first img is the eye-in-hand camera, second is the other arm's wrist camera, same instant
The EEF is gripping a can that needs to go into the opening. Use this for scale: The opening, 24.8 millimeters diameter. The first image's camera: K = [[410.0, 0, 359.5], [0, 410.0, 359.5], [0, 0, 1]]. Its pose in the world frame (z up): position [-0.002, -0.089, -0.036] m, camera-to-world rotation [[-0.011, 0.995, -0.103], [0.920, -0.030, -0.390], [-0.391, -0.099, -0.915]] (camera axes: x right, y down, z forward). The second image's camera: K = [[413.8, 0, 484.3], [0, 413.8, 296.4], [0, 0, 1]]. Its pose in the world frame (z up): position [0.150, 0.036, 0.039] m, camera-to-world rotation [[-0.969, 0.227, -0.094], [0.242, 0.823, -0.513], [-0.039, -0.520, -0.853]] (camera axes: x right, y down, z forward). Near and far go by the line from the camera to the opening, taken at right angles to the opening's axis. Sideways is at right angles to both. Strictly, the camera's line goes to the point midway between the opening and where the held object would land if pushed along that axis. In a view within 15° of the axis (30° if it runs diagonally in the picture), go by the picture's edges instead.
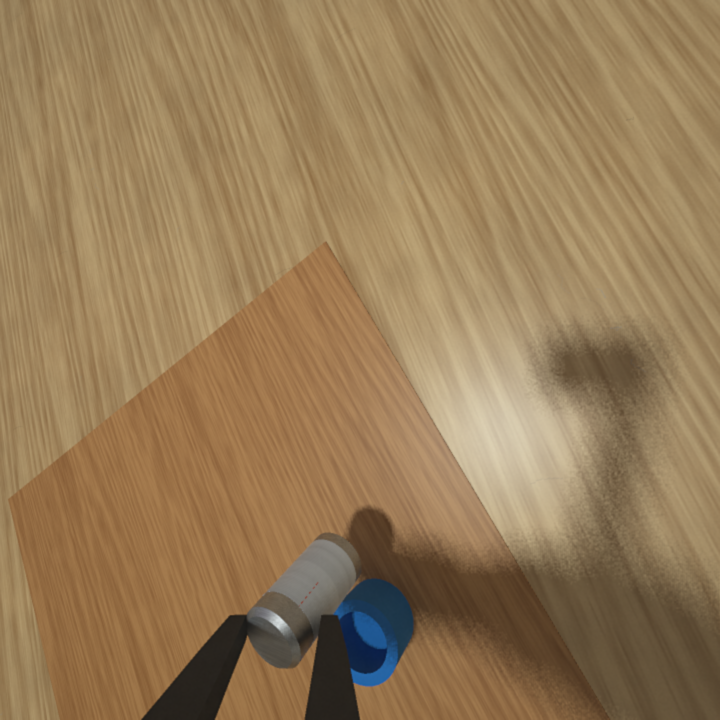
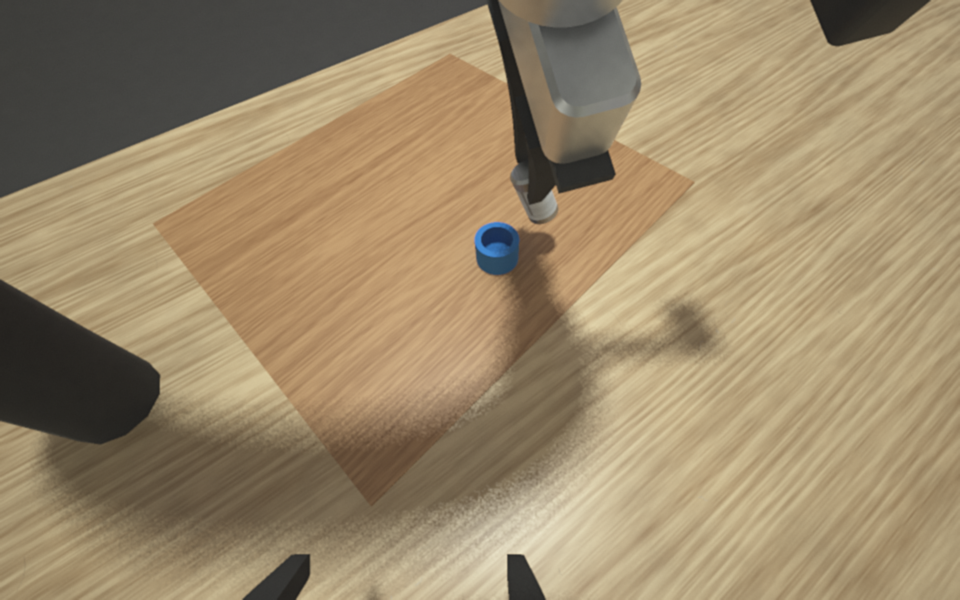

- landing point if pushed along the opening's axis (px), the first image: (349, 546)
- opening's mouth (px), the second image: (496, 239)
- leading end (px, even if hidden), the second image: (544, 214)
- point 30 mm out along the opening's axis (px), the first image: (328, 685)
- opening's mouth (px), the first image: (360, 642)
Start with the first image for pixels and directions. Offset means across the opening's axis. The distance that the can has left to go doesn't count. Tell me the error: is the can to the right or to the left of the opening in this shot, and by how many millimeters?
To the left, 30 millimeters
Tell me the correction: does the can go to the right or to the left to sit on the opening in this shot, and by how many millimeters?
To the right, 30 millimeters
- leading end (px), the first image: (339, 554)
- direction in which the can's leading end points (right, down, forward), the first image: [0.48, -0.25, 0.84]
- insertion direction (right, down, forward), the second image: [0.04, 0.52, 0.85]
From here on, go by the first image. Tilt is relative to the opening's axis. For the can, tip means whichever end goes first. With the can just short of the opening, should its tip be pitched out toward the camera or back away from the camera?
Back away from the camera
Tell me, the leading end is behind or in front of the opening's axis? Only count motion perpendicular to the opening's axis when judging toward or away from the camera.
in front
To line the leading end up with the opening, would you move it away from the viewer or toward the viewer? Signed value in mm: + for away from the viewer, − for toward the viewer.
25
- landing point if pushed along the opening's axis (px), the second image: (542, 223)
